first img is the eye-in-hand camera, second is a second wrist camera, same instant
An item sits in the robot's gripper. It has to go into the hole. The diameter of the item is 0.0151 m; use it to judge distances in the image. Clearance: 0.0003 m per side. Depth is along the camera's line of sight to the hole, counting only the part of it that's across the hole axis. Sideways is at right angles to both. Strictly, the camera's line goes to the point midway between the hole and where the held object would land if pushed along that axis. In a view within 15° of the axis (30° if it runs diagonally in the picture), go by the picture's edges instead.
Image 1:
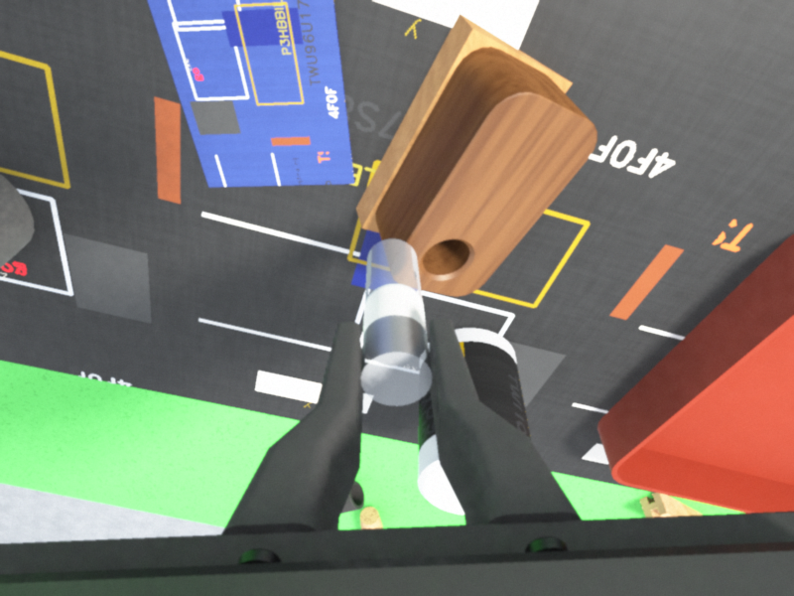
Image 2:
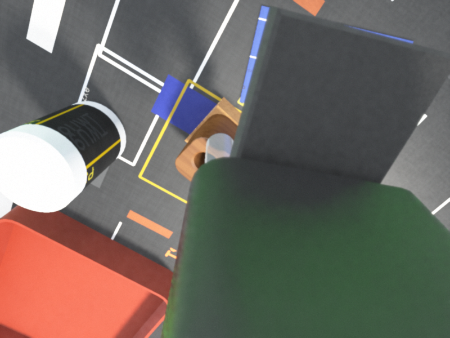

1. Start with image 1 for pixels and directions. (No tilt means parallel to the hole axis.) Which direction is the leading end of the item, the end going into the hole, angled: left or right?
right
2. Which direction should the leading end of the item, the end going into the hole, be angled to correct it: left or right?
left
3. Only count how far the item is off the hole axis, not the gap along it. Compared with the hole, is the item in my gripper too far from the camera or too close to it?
It's too close to the camera.
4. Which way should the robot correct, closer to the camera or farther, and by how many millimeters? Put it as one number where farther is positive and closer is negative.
+11.2 mm
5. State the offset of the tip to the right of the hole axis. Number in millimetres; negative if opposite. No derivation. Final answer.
-16.2
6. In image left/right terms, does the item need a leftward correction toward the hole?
No
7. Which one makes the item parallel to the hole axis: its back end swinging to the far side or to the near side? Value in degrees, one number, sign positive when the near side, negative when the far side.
-18.3
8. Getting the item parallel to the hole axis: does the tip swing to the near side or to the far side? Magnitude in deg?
Near side, 18.3°
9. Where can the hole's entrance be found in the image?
[447, 260]
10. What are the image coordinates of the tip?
[392, 259]
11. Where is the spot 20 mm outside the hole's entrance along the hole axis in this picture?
[466, 306]
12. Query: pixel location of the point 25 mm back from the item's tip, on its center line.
[393, 305]
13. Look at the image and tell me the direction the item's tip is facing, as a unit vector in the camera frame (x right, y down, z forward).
[-0.03, -0.54, 0.84]
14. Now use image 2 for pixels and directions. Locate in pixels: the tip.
[220, 145]
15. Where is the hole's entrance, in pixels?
[205, 164]
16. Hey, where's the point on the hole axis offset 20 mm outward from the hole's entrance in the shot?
[193, 186]
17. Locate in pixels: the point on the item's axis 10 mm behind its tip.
[220, 154]
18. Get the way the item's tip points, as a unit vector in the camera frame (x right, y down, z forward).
[-0.03, -0.54, 0.84]
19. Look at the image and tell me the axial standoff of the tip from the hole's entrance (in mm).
2.4 mm
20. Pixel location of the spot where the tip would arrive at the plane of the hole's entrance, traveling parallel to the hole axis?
[221, 142]
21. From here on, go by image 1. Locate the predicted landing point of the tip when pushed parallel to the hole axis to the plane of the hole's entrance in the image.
[390, 254]
